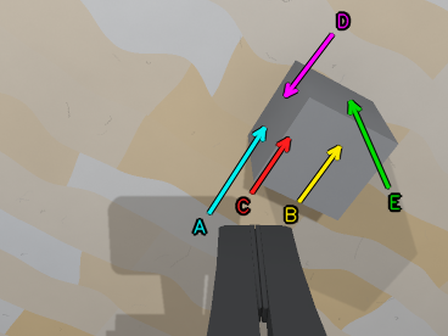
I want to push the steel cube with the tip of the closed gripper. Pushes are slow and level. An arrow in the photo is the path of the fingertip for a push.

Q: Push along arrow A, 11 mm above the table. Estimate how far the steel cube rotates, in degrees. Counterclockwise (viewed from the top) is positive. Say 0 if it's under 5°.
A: -18
